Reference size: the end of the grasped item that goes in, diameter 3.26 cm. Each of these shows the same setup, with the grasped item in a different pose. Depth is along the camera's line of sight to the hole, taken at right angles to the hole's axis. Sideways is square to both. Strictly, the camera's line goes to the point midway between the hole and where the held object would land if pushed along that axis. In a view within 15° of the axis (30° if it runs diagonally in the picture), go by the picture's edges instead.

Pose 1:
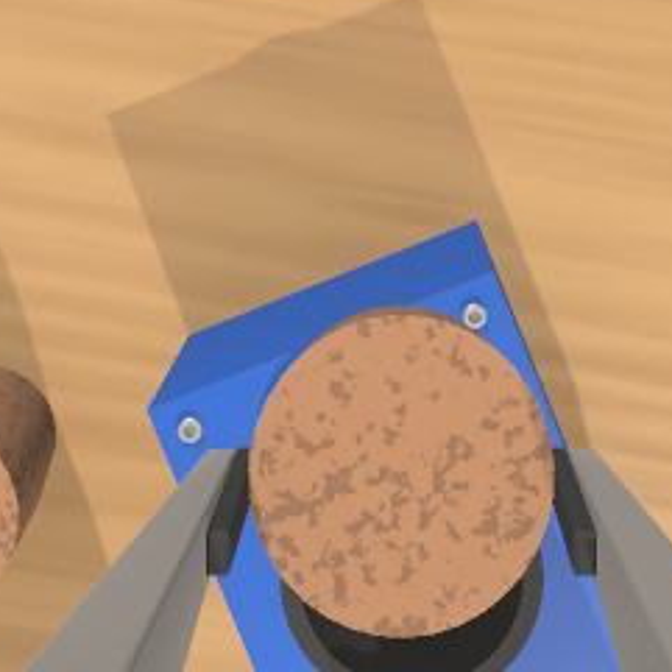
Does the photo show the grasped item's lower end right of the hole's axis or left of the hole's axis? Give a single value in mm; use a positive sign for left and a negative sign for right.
+1
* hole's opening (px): [411, 579]
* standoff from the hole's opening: 8 mm

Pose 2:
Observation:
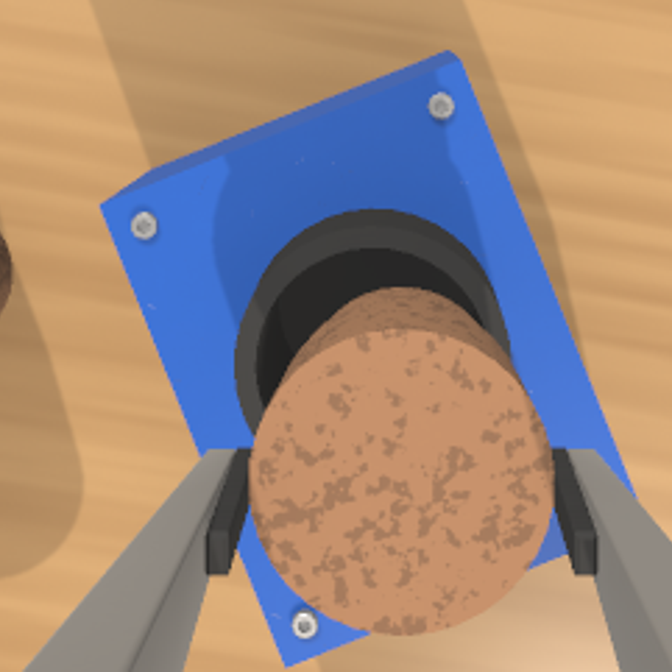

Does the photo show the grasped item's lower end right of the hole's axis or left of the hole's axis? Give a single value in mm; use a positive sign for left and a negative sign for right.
-4
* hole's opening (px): [372, 365]
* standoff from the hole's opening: 0 mm

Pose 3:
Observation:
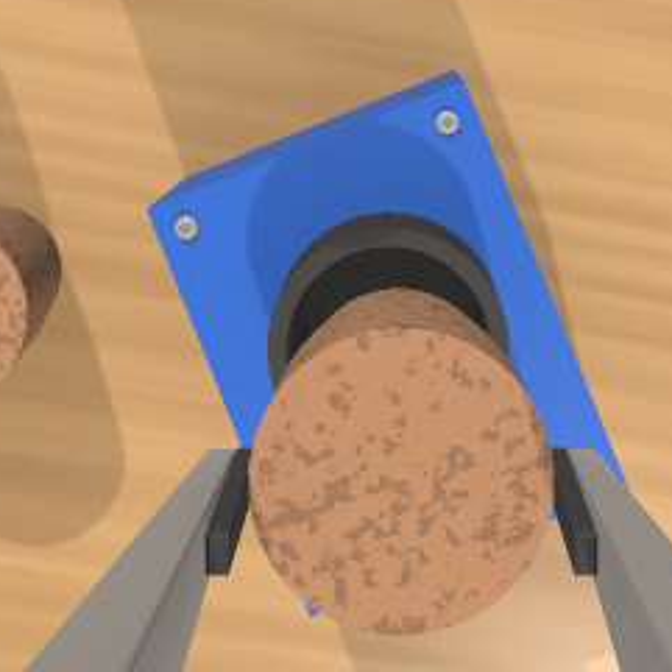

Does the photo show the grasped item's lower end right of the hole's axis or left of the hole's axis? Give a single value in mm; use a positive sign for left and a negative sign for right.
-2
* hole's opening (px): [388, 349]
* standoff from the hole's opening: 23 mm

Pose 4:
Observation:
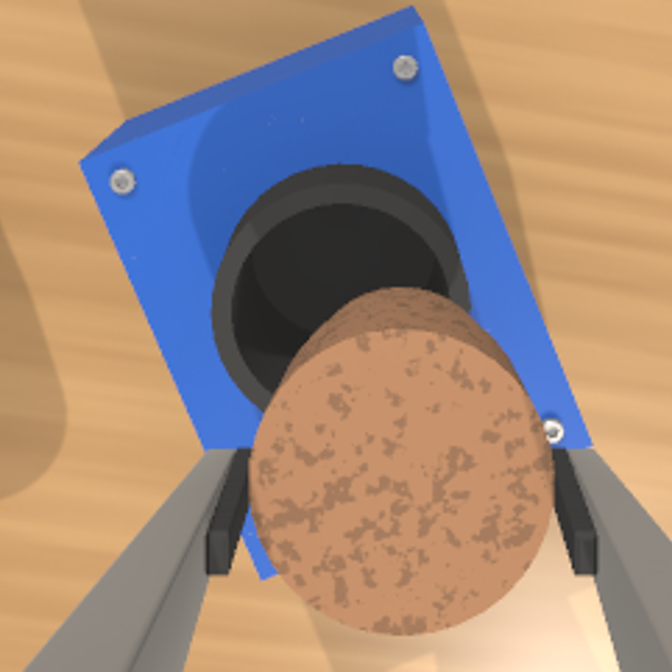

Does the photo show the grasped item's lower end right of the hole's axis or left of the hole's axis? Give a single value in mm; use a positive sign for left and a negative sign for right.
-8
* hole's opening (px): [341, 311]
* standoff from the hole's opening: 12 mm

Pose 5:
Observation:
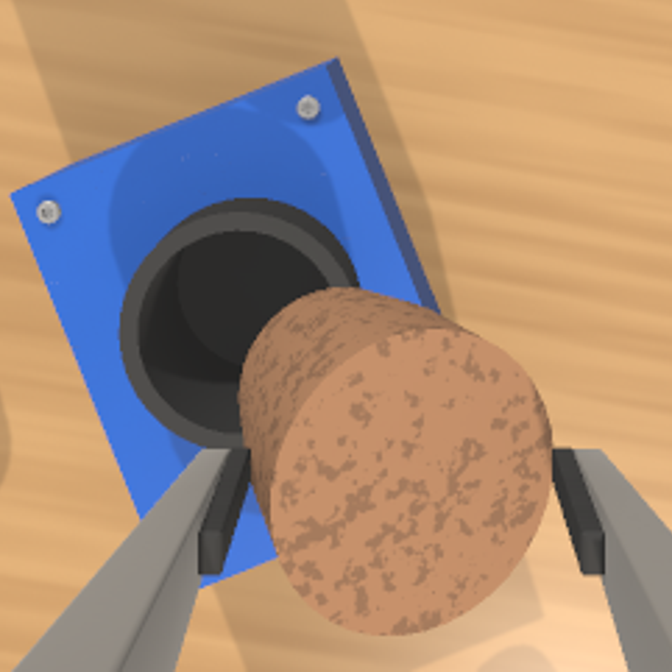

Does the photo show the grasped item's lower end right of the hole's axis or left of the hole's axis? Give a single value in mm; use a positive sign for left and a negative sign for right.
-16
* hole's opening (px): [239, 332]
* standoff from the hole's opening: 25 mm

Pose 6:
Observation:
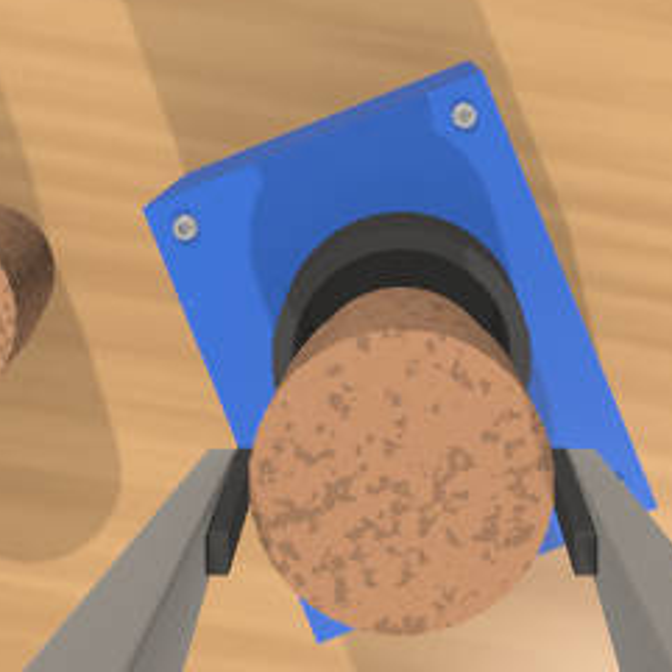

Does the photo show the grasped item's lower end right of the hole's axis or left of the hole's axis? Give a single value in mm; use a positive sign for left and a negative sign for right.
0
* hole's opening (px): [401, 358]
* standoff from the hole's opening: 11 mm

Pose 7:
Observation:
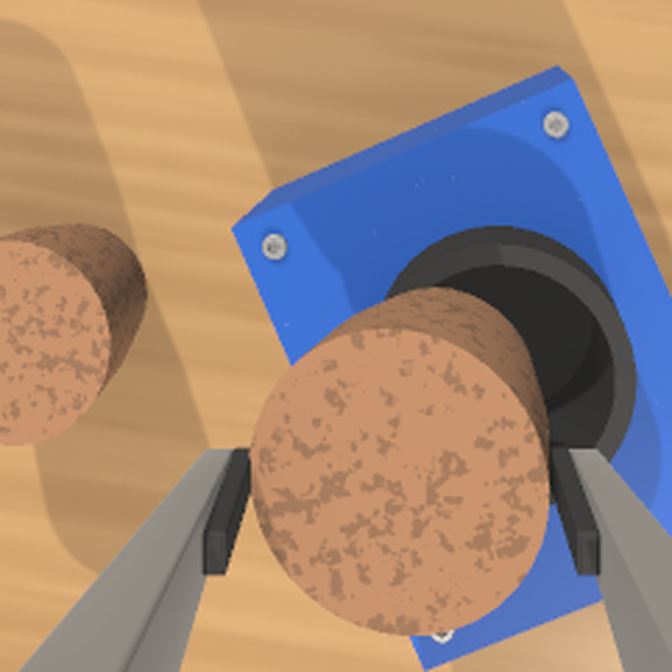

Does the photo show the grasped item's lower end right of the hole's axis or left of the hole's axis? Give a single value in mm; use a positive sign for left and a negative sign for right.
+9
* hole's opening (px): [500, 378]
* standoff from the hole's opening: 6 mm

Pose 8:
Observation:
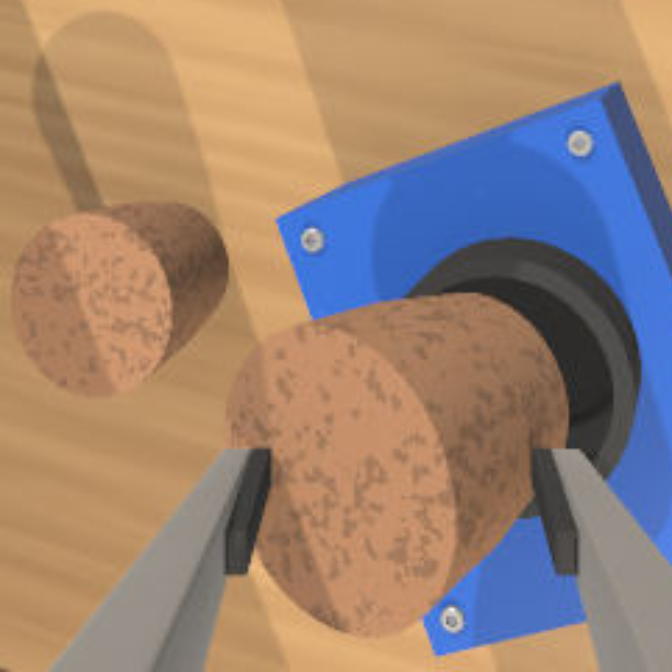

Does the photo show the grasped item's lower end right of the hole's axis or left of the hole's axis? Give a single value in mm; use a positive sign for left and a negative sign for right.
+2
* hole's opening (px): [501, 387]
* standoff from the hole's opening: 15 mm
